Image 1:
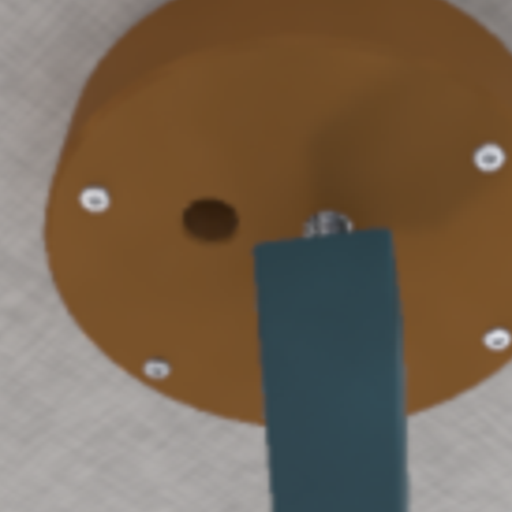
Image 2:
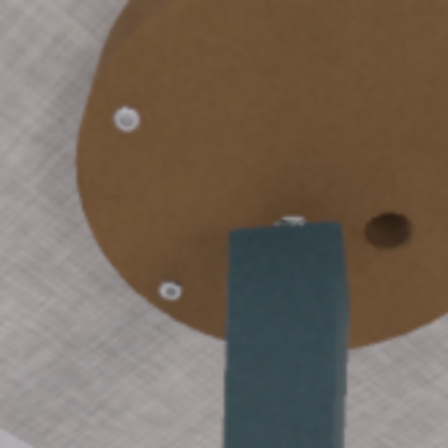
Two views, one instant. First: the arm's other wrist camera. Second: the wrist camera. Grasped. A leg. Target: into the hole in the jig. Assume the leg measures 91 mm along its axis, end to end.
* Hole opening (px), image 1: [210, 222]
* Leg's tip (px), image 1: [327, 227]
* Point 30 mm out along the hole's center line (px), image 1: [193, 357]
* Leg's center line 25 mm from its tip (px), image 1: [333, 342]
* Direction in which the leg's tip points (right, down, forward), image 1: [-0.04, -0.73, 0.68]
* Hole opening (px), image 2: [387, 233]
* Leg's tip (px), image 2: [292, 231]
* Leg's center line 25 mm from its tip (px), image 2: [289, 313]
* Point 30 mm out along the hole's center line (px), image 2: [404, 339]
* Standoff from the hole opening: 0.4 mm
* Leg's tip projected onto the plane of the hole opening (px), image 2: [292, 229]
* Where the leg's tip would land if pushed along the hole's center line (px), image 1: [327, 226]

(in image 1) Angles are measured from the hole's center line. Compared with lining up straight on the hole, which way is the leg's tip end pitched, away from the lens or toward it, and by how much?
Toward the lens, 2.0°

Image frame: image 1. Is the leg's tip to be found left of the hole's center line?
No

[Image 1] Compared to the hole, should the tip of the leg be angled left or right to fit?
Right.

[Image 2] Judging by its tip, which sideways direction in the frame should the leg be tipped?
Left

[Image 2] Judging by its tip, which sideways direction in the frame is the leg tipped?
Right
